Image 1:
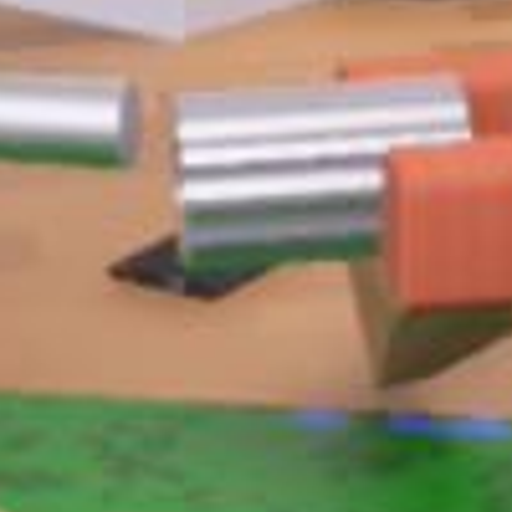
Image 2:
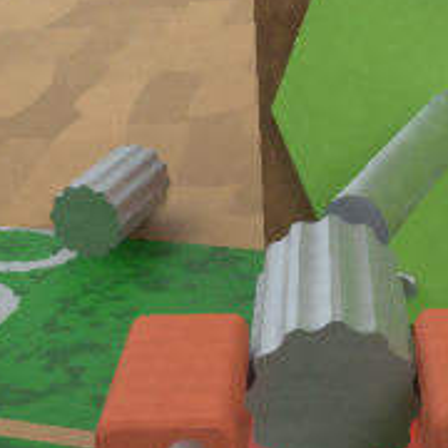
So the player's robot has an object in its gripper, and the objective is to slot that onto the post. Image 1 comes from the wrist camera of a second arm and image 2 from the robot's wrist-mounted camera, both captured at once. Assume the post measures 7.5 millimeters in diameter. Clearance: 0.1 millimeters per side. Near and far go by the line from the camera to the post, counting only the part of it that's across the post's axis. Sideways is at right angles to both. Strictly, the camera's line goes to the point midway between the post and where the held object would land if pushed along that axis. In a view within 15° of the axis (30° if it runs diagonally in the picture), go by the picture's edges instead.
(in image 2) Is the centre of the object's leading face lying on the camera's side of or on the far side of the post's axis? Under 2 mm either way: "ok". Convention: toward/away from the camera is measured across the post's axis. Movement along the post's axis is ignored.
far side

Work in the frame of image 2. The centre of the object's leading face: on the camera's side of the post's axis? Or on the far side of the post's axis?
far side

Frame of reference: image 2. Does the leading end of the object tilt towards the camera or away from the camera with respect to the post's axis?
away

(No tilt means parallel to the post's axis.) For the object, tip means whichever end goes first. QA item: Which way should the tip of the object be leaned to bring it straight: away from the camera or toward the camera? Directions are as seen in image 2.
The tip should be leaned 15° toward the camera.

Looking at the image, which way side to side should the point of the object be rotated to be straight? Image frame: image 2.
Right

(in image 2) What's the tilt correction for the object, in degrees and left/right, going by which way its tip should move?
16° right
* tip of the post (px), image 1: (130, 125)
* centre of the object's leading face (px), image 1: (179, 183)
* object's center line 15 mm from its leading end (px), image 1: (356, 171)
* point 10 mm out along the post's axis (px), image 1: (244, 132)
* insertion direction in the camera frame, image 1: [-0.95, -0.10, 0.31]
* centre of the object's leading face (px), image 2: (329, 283)
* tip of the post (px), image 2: (355, 228)
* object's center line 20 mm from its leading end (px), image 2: (332, 382)
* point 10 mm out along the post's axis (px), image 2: (320, 267)
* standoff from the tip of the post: 4.6 mm
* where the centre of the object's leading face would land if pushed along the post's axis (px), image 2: (345, 265)
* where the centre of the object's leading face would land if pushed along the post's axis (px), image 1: (127, 180)
